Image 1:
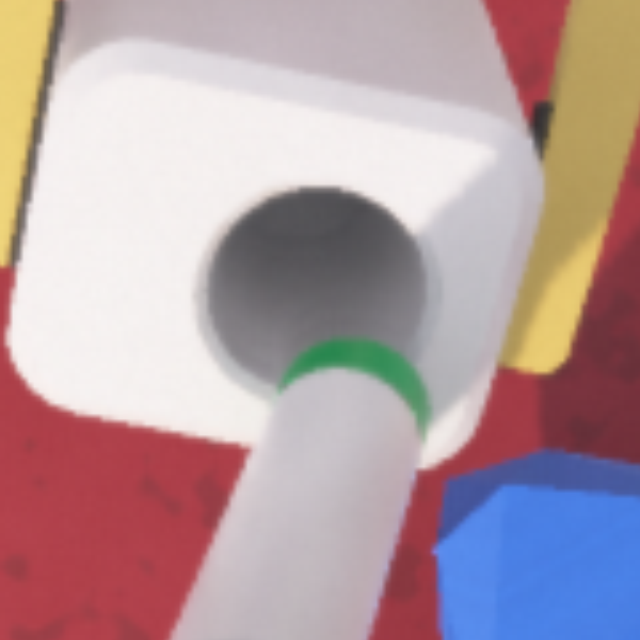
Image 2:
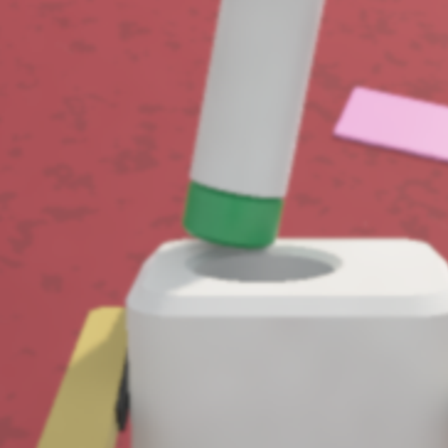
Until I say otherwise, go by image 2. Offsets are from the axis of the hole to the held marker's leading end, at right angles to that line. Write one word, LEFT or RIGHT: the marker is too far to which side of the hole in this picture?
LEFT
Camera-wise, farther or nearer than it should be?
Farther
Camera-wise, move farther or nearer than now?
Nearer
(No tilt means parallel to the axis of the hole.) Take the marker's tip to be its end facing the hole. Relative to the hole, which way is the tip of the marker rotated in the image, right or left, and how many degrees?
Left, 11 degrees
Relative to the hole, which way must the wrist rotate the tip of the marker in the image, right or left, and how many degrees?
Right, 11 degrees
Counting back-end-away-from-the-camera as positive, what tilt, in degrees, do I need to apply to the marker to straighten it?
-2 degrees
